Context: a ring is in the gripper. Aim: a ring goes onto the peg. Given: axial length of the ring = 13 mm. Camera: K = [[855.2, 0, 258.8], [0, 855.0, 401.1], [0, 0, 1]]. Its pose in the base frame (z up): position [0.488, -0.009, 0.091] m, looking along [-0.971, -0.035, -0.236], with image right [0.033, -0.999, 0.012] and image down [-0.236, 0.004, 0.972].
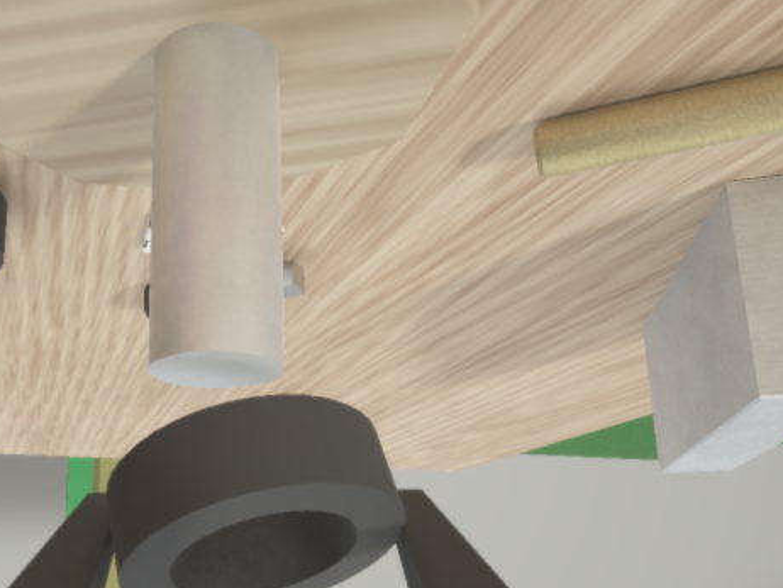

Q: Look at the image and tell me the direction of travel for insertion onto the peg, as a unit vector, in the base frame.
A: [0.00, 0.00, -1.00]

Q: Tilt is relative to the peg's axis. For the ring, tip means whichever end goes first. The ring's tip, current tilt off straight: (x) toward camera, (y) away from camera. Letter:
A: y

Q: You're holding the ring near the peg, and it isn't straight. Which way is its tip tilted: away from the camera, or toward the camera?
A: away

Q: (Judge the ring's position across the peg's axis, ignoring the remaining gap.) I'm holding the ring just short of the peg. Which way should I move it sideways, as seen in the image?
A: Left.

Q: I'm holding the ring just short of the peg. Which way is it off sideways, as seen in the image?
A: Right.

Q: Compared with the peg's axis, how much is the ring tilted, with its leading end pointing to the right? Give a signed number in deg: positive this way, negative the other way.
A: -11

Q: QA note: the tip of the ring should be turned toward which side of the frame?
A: Right

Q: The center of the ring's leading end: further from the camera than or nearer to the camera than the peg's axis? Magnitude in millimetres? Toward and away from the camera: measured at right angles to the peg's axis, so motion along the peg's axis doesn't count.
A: 2 mm nearer

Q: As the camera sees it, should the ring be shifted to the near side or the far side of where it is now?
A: the far side

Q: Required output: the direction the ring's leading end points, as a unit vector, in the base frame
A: [-0.34, 0.20, -0.92]

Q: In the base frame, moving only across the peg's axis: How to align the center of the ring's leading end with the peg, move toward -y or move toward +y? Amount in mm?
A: 4 mm +y

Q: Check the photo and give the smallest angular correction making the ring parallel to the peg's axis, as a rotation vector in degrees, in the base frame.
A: [-12, -20, 0]

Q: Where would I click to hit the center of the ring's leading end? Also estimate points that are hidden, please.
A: [244, 473]

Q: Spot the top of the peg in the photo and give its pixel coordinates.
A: [216, 371]

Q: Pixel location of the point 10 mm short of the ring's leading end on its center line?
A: [259, 535]

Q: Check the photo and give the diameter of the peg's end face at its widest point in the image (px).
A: 136

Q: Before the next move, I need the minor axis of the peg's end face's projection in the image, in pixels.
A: 37

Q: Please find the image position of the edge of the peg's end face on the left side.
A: [148, 371]

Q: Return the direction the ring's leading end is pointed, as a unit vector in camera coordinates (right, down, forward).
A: [-0.22, -0.81, 0.54]

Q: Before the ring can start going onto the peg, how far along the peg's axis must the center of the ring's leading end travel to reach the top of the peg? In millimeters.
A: 16 mm

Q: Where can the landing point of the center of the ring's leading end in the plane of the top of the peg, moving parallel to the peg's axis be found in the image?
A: [243, 367]

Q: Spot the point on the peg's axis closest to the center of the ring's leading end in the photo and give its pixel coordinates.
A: [216, 476]
